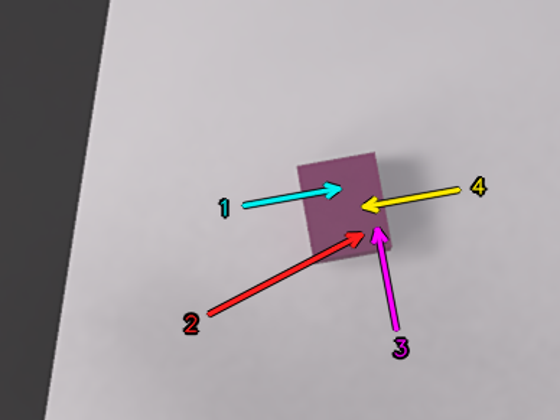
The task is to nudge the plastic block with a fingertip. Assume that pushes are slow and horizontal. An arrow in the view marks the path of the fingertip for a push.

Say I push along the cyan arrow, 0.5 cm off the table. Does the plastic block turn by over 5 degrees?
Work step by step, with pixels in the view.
The push goes from (244, 205) to (338, 188).
In the view, it goes mostly right.
The center of mass is at (344, 208).
The push's line passes above the center of mass.
Pushing right, above the center of mass, turns it clockwise.
Answer: Yes.
